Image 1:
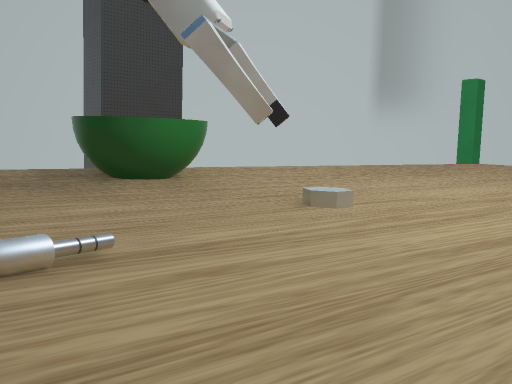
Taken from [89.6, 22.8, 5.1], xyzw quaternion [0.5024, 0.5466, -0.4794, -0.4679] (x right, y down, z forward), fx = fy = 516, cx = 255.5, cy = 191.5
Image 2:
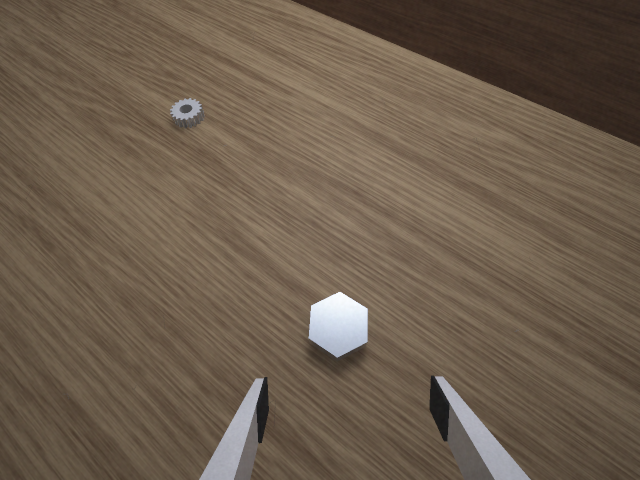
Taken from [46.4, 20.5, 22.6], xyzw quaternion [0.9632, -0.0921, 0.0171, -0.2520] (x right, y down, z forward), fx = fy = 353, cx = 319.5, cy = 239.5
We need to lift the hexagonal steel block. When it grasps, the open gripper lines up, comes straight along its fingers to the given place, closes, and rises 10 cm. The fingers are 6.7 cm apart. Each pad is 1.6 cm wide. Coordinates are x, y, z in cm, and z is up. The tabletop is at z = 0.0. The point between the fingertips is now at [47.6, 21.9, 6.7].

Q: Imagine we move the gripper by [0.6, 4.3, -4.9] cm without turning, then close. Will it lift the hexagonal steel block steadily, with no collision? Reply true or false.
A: false

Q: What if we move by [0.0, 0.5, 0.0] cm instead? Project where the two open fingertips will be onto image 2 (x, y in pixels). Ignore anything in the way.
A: [266, 380] and [425, 378]

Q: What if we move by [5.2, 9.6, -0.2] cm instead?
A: [340, 193] and [459, 191]

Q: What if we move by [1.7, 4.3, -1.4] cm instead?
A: [295, 299] and [426, 298]
